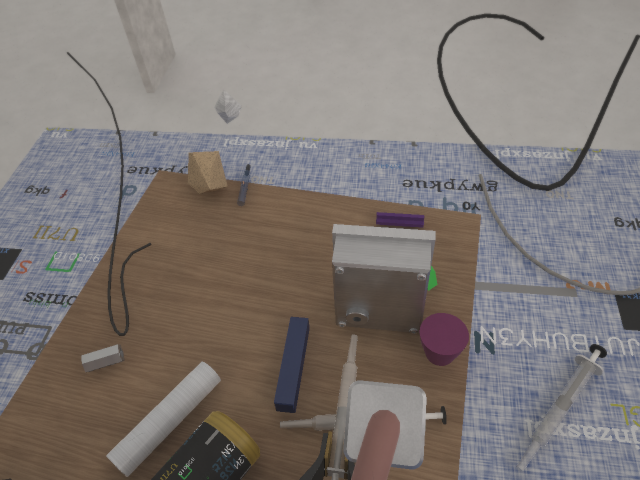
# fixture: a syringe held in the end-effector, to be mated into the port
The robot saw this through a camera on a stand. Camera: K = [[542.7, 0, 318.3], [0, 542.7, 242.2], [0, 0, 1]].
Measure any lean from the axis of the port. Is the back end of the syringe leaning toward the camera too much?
Yes
